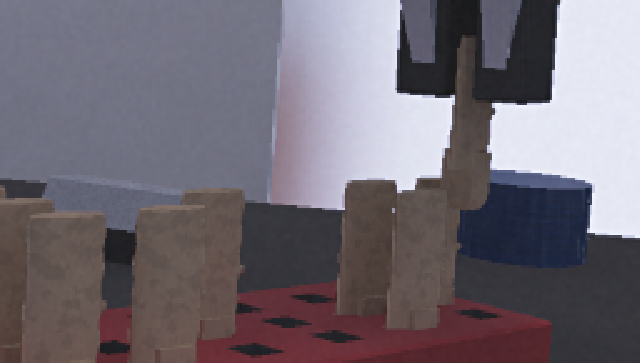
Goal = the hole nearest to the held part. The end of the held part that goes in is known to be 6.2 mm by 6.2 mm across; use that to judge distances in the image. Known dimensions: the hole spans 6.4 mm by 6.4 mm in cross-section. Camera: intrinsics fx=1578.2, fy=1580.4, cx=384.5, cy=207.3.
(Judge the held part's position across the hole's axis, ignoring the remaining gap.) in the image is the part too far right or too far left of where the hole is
too far left
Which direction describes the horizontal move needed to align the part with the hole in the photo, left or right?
Right
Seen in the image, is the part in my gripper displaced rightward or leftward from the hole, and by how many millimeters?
Leftward, 4 mm
